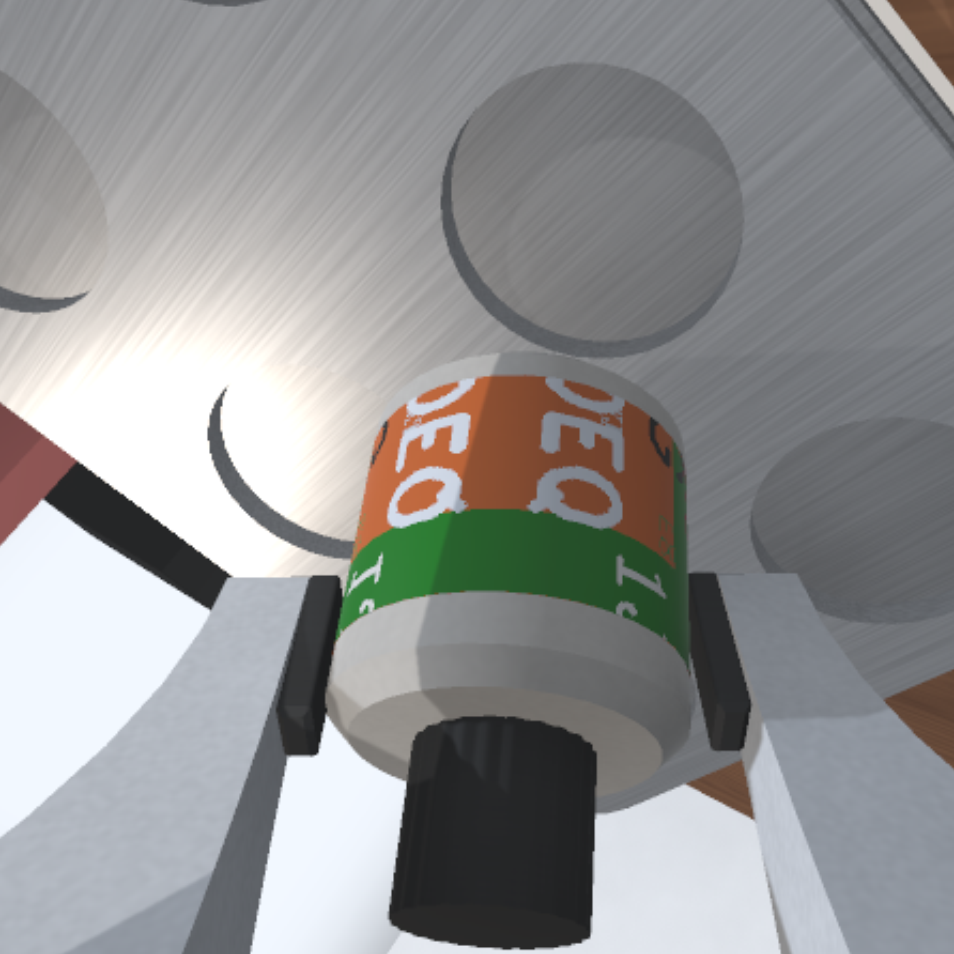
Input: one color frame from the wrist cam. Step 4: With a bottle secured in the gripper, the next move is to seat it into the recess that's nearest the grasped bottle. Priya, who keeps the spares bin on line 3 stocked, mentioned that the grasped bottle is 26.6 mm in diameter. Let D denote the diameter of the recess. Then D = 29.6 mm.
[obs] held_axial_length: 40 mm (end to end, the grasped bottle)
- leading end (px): [531, 440]
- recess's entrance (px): [588, 224]
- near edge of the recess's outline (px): [646, 75]
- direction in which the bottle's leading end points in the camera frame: [0.06, -0.83, 0.56]
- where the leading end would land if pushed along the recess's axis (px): [576, 323]
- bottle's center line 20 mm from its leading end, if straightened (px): [472, 596]
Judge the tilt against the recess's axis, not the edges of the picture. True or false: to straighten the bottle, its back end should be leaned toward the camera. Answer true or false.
true
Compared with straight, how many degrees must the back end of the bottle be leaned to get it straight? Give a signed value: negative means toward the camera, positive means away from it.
-13.7°
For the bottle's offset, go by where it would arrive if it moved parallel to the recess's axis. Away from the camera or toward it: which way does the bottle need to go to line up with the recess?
toward
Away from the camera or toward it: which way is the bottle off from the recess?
away
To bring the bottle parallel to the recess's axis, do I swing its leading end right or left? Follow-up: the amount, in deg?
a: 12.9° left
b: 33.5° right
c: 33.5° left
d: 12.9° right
d
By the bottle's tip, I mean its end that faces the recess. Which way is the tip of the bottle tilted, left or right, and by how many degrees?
Left, 12.9 degrees
